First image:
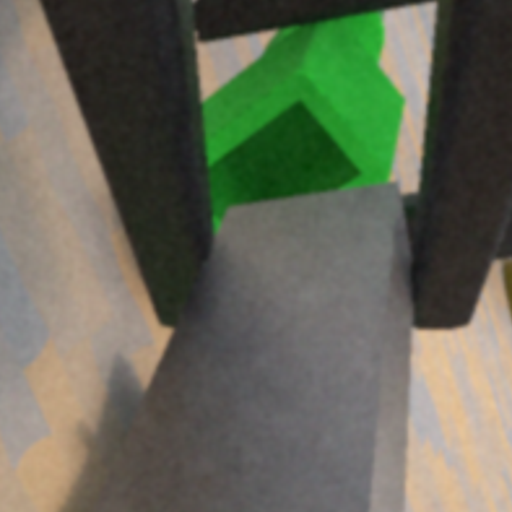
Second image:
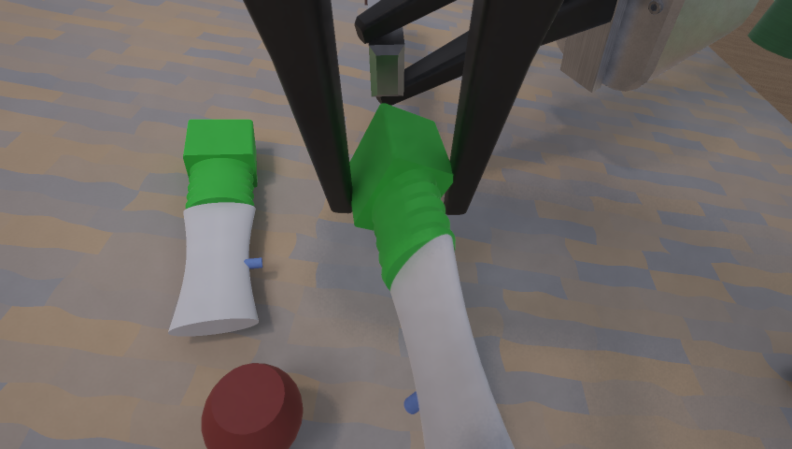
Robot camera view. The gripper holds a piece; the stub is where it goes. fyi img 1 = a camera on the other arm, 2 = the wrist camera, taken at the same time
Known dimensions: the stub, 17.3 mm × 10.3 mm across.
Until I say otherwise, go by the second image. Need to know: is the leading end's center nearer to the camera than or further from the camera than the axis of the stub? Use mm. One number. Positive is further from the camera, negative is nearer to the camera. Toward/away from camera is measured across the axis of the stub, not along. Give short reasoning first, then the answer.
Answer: The second image: leading end at (389,146), stub at (387,75)
The first image: leading end at (272,178), stub at (323,234)
Let g be the gap along the axis, d the offset away from the second image's camera, and s the offset to the right in the second image
s ≈ -0.6 mm
In the second image it looks 18.7 mm out along the axis: 0.55 g + 0.84 d = 18.7
In the first image it looks -7.6 mm across the axis (right is positive): -0.94 d - 0.35 s = -7.6
Solving: g = 21.3 mm, d = 8.3 mm
So: 8.3

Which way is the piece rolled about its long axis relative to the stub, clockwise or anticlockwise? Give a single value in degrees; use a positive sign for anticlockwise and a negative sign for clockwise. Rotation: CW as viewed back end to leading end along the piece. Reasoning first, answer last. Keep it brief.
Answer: Across its leading end, its midline runs from (362,137) to (415,154)
Matched to the stub, that would run from (359,149) to (419,143)
So it's rolled about 28° clockwise
So: -28

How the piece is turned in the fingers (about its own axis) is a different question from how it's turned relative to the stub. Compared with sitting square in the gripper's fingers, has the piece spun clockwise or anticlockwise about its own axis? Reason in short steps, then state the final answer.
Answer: Across its leading end, its midline runs from (362,137) to (415,154)
Square in the fingers, that would run from (359,149) to (419,143)
So it's rolled about 27° clockwise
So: clockwise

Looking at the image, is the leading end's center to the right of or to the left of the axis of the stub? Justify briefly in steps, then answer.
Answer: Leading end at (389,146), stub at (387,75)
Gap along the axis ≈ 21.4 mm
Pushed straight on, it lands at (386,99)
Its miss has a component of 2.1 px to the left
Scale that way ≈ 3.25 px/mm
Offset = 2.1 / 3.25 = 0.6 mm
So: left

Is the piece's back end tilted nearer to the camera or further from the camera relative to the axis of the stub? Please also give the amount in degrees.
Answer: 4 degrees nearer

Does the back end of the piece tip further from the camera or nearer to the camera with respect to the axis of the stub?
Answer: nearer

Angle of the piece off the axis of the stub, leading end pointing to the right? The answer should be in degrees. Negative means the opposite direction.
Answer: -7

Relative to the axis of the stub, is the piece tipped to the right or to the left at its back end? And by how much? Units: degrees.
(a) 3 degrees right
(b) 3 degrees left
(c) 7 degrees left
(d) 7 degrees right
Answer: d

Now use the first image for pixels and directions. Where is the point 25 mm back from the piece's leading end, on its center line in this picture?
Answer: (303,97)

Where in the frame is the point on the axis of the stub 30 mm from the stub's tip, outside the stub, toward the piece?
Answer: (344,143)

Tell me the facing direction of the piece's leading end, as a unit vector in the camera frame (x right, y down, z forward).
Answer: [-0.14, 0.57, -0.81]

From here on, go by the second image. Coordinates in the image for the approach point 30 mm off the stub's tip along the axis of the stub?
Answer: (391,144)

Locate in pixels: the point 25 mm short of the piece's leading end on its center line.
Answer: (405,209)

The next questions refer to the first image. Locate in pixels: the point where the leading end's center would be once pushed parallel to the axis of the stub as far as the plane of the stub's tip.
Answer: (246,248)
